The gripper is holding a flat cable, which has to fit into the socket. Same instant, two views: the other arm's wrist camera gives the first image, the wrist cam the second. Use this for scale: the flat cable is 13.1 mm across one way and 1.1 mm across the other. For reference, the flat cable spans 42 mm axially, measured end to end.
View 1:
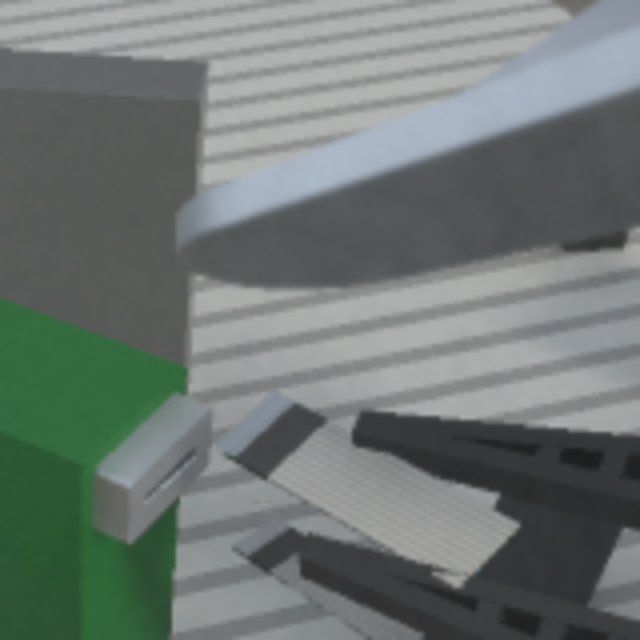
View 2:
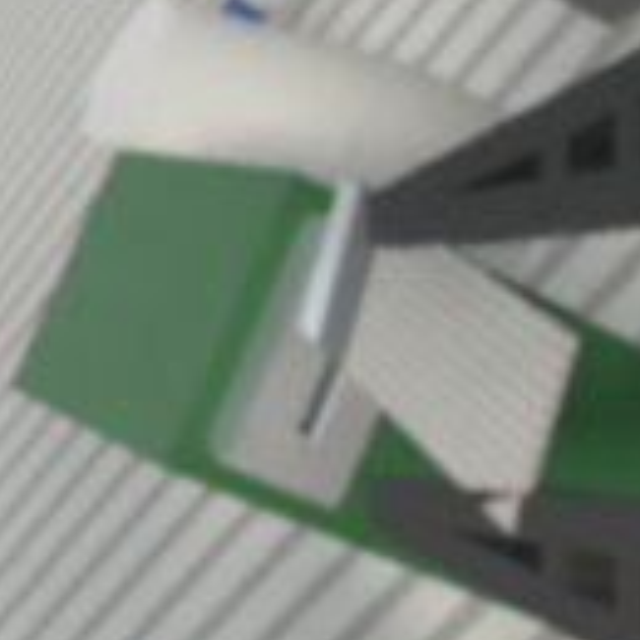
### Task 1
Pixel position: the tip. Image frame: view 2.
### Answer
x=328, y=252

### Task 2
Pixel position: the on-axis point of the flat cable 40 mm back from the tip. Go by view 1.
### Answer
x=475, y=549

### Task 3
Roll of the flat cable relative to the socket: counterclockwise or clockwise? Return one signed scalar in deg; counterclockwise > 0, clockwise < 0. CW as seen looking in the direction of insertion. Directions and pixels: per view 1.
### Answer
14

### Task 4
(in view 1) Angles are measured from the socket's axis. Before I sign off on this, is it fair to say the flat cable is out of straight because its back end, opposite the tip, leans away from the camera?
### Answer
No

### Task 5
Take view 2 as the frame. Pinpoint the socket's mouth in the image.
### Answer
x=336, y=363

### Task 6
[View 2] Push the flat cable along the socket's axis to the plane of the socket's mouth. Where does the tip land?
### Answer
x=293, y=245

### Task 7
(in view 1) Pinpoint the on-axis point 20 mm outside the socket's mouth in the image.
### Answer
x=293, y=524

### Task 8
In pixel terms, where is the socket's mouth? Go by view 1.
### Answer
x=171, y=474

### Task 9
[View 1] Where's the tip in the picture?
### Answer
x=244, y=419

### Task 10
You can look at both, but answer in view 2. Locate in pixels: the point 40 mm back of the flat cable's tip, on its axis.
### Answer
x=528, y=423

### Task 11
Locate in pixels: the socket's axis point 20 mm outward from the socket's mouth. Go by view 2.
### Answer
x=446, y=399

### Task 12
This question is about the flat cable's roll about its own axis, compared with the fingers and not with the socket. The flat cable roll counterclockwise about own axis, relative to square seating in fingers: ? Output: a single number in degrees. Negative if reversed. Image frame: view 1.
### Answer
-10

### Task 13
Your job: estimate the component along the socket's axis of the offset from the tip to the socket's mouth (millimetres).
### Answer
7 mm

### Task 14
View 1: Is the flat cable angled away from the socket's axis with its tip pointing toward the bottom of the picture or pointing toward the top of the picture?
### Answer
Up

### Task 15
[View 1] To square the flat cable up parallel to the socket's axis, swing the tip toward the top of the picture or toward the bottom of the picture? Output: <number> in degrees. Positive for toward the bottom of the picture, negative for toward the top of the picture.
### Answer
7

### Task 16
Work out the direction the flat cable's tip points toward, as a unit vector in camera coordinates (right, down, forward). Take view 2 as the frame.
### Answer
[-0.36, -0.32, 0.88]

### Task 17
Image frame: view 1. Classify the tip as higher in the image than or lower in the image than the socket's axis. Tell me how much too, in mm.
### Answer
Higher, 11 mm

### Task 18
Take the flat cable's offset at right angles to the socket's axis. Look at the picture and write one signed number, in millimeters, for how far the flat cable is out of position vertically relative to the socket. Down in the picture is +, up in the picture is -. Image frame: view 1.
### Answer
-11 mm

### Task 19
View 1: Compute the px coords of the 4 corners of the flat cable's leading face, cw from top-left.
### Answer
x=213, y=445, x=274, y=389, x=274, y=395, x=213, y=450

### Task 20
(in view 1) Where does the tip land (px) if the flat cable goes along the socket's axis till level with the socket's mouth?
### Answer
x=201, y=403

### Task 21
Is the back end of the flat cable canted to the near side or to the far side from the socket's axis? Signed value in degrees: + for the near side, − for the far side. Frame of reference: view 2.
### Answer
2

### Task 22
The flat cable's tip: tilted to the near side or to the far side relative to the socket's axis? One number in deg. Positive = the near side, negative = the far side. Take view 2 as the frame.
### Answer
-2
